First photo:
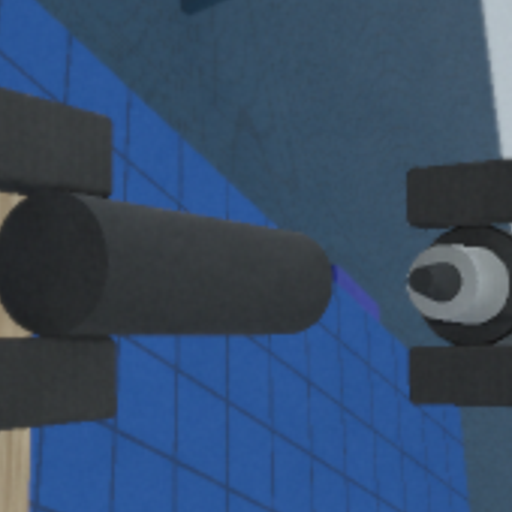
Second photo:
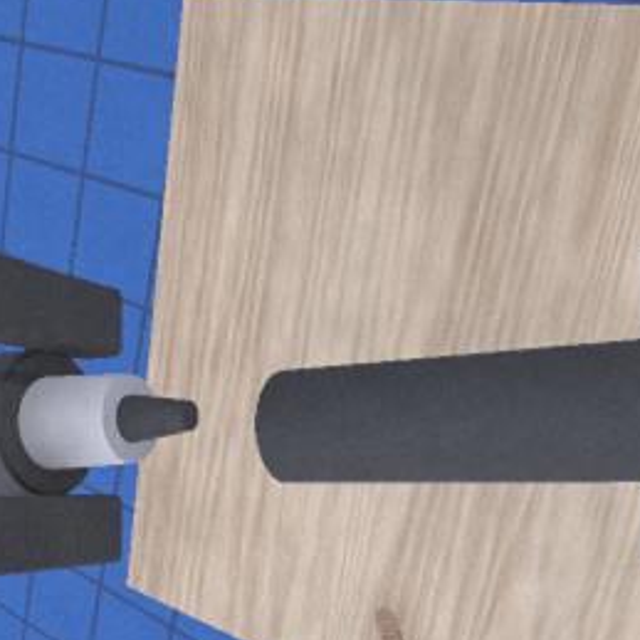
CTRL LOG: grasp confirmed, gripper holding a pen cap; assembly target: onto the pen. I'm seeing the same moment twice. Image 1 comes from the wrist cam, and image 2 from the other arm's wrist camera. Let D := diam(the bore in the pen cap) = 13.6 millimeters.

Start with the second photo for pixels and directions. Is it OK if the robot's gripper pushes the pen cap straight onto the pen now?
Not yet. Shift the pen cap 2.1 mm toward the top of the picture and 21.4 mm toward the viewer. Then guide it straight on.
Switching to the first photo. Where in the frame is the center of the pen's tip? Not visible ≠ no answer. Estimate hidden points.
(420, 279)
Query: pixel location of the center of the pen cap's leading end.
(287, 283)
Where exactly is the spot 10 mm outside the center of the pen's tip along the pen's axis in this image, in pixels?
(393, 276)
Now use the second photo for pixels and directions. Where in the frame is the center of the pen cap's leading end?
(284, 427)
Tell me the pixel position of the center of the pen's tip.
(190, 415)
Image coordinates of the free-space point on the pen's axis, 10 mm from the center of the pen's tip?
(259, 411)
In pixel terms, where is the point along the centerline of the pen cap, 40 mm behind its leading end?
(580, 413)
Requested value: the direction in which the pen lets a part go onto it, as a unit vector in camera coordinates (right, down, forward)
[-0.82, 0.00, 0.57]
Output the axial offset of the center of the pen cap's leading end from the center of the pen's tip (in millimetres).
0.6 mm
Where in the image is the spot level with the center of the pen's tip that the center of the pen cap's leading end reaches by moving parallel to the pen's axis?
(280, 427)
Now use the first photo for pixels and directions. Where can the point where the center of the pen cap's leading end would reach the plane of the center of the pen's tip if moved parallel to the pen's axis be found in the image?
(289, 283)
